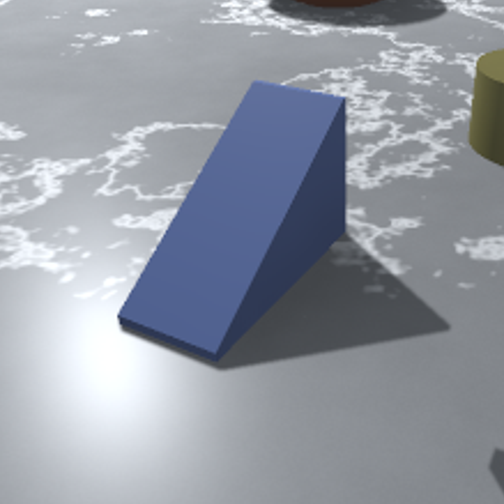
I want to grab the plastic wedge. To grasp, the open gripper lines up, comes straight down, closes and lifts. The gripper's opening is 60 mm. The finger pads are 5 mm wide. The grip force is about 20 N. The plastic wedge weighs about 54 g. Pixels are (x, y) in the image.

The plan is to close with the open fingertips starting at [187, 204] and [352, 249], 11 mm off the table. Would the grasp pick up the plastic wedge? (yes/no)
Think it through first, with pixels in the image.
Way in: clear.
The fingers overlap it by 25 mm from their tips.
Width at the pads: 32 mm
Once gripped, the pads press on it head-on.
Weight: about 54 g
Center of mass: [260, 210], 1 mm horizontally from the middle of where it's gripped
The pads can hold that.
Answer: yes
